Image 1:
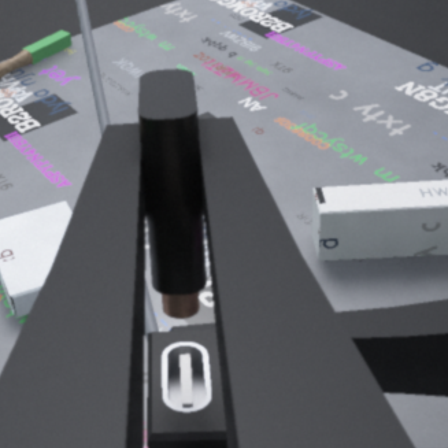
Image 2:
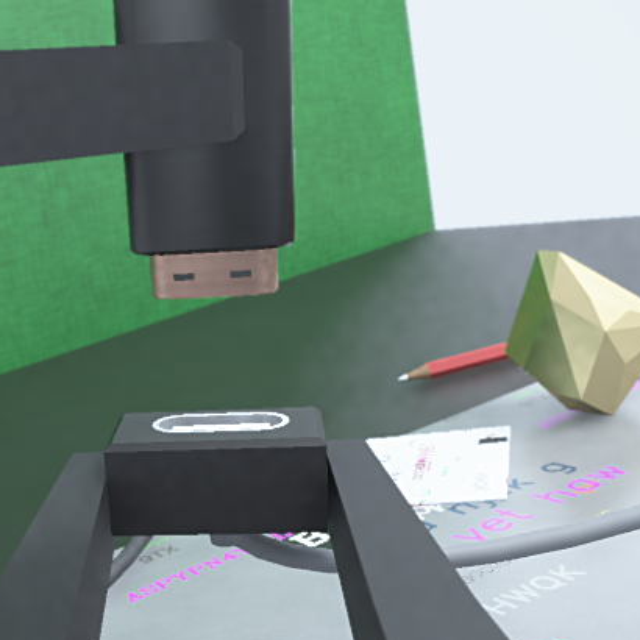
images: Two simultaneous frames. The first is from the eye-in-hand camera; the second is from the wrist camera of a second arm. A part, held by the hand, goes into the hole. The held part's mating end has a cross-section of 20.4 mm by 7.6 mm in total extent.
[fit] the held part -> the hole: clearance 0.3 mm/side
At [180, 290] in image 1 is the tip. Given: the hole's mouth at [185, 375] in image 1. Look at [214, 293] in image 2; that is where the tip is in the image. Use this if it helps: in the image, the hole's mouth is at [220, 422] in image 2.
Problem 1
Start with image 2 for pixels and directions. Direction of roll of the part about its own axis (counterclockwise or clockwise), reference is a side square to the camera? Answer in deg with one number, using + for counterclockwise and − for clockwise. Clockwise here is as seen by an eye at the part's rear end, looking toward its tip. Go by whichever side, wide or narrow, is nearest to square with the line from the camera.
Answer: -3
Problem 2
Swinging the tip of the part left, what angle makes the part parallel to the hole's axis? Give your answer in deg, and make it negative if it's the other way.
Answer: 0
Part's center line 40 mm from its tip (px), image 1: [168, 114]
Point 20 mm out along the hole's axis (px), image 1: [180, 298]
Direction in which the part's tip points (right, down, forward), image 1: [0.10, 0.92, 0.39]
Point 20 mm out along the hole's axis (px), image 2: [214, 305]
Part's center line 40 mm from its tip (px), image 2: [202, 25]
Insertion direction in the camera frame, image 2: [0.07, 0.94, 0.33]
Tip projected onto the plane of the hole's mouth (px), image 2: [220, 422]
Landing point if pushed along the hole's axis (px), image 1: [185, 375]
